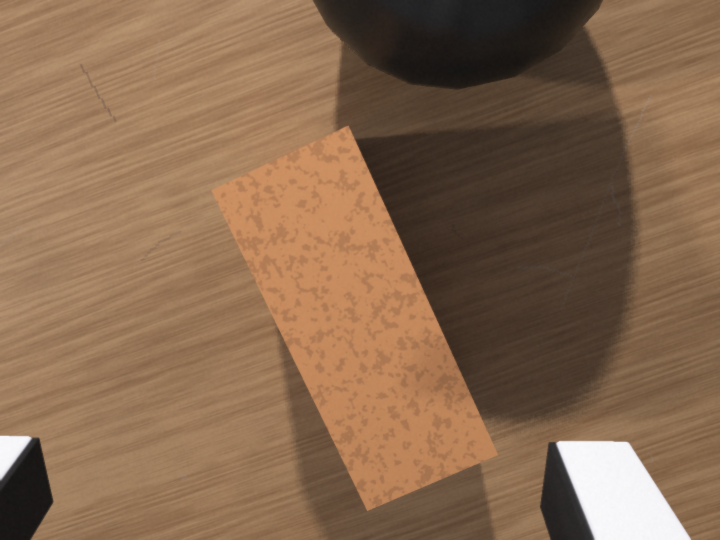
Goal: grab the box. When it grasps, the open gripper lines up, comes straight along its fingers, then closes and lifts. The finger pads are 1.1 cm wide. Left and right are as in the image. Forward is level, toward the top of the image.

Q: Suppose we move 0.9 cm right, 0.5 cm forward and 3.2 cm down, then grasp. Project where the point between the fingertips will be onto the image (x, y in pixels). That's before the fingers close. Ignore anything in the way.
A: (363, 369)

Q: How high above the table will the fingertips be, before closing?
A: 6.0 cm

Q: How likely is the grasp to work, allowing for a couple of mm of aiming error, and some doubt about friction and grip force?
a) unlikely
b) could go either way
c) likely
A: a

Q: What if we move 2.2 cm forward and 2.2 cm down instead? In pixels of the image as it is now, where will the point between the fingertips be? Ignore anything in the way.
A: (307, 289)

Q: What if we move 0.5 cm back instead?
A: (294, 504)

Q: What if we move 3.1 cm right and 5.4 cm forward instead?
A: (531, 64)

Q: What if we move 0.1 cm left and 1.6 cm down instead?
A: (299, 430)
